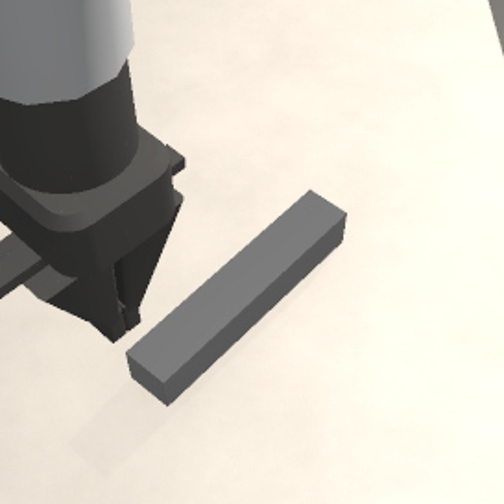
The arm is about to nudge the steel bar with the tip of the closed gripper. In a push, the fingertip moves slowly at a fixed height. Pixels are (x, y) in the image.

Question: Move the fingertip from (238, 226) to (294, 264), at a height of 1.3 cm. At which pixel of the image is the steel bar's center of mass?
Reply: (242, 292)

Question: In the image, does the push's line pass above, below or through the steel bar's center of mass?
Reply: Above it

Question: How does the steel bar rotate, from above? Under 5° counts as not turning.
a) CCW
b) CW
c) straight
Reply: b
